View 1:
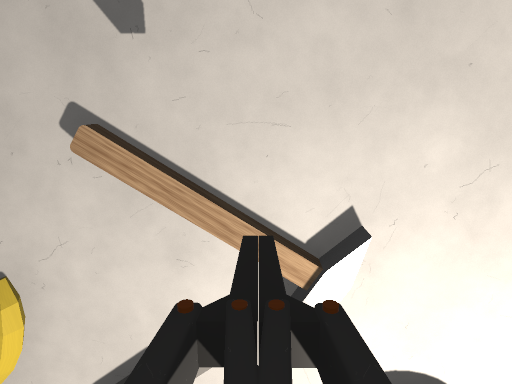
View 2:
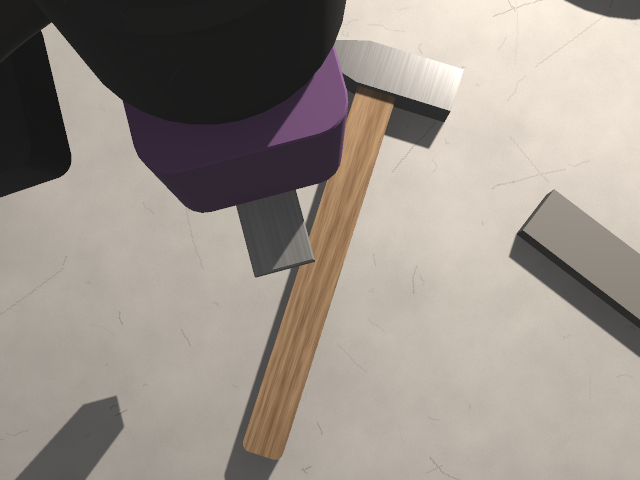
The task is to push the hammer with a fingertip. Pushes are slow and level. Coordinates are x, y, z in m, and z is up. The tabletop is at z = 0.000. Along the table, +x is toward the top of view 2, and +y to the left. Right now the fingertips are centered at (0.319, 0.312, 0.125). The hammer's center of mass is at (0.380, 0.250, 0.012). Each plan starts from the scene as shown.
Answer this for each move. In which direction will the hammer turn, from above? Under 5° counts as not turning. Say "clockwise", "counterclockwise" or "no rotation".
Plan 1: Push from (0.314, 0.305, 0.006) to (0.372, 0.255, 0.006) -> counterclockwise
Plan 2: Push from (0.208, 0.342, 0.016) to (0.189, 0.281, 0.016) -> counterclockwise
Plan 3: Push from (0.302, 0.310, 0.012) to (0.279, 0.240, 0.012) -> counterclockwise
